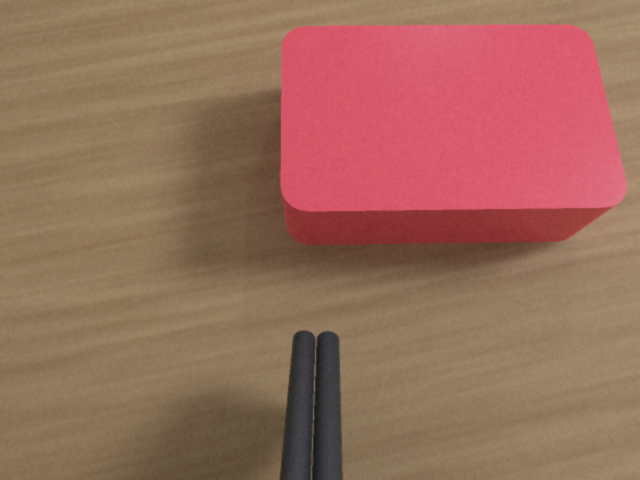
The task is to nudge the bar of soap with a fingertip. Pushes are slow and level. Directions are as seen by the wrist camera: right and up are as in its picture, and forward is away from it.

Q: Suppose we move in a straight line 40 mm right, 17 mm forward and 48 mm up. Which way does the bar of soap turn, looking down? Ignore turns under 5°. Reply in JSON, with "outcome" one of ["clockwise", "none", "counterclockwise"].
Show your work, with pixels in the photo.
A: The push goes from (315, 367) to (474, 161).
In the photo, it goes mostly up.
The center of mass is at (435, 136). Projected to the push's height, it's at (436, 132).
The push's line passes right of the center of mass.
Pushing up, right of the center of mass, turns it counterclockwise.
Answer: {"outcome": "counterclockwise"}
